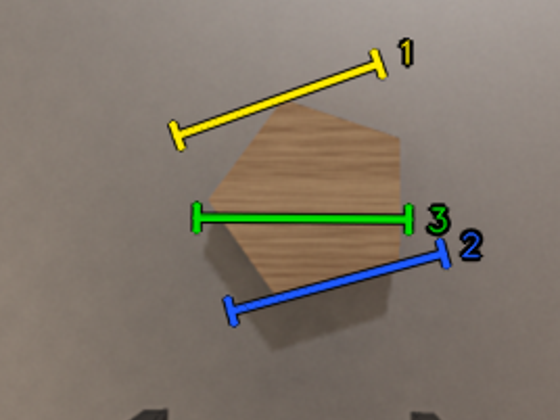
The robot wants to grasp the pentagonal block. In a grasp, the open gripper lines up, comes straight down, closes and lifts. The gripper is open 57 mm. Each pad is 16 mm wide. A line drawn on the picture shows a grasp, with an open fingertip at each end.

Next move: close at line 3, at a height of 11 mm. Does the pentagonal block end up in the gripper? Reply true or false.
true
